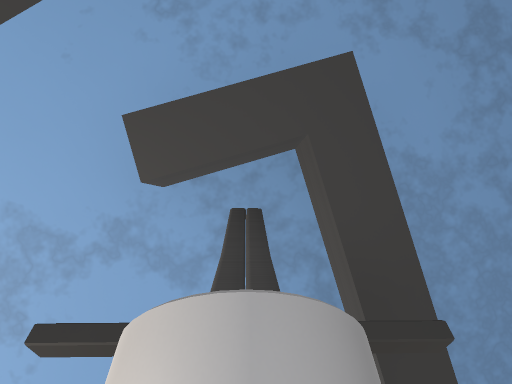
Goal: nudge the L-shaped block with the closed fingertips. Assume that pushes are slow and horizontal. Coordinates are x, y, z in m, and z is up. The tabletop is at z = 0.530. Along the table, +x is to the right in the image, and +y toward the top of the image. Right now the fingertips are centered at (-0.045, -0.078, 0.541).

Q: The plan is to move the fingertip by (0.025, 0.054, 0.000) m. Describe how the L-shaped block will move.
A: It slides, and turns clockwise by about 20° (seen from above).
